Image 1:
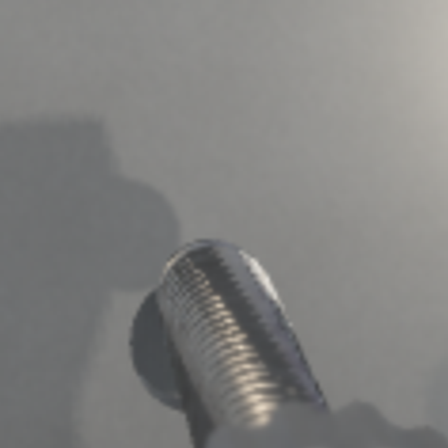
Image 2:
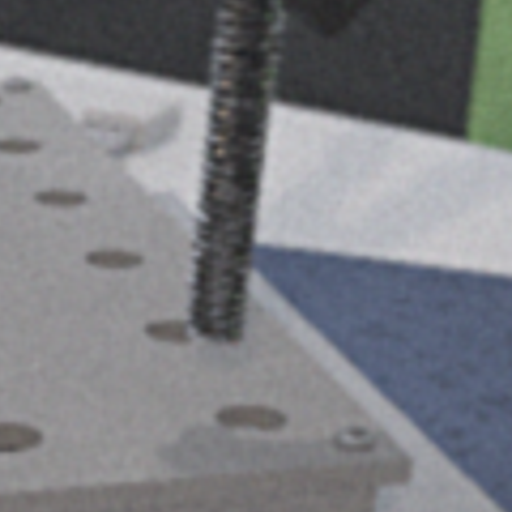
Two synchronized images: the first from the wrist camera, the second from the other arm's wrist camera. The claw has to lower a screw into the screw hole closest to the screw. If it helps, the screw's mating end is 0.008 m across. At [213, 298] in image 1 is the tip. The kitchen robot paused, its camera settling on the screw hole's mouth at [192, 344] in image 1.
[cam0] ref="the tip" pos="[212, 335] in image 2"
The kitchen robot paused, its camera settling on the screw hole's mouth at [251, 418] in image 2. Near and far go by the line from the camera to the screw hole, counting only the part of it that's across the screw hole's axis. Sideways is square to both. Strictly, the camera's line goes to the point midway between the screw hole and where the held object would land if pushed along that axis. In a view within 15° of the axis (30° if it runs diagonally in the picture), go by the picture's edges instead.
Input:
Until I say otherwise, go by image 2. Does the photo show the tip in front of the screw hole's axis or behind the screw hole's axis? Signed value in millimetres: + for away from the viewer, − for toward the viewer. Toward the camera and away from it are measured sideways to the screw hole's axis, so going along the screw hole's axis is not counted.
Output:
-2.3
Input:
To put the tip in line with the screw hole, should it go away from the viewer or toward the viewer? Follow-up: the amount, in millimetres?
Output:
2.3 mm away
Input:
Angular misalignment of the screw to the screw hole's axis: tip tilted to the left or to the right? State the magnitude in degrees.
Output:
3° left
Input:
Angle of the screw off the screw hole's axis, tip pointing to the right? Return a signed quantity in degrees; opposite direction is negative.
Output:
-3
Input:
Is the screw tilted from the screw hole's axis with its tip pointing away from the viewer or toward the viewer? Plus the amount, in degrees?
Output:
1° away
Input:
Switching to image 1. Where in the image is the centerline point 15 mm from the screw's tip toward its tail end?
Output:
[240, 372]
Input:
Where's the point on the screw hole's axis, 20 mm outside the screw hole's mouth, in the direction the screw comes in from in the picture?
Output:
[237, 434]
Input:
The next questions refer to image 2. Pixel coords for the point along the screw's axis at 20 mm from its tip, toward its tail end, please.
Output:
[231, 180]
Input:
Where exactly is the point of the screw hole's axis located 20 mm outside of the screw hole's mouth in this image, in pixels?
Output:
[261, 268]
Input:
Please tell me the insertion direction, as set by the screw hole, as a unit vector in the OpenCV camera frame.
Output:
[-0.04, 0.88, 0.48]
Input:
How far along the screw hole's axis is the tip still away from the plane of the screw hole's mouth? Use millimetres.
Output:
11.7 mm
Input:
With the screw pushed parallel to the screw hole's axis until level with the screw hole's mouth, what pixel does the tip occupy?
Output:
[207, 422]
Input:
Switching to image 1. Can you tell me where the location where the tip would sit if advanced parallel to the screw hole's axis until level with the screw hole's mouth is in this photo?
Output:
[189, 256]
